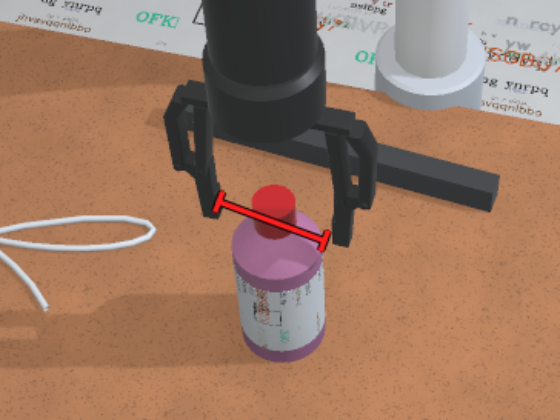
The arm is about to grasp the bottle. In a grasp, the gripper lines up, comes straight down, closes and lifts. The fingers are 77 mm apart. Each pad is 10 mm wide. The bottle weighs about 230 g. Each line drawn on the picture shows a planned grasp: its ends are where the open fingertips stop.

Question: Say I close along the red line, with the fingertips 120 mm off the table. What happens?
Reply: It's held firmly, and lifts cleanly.
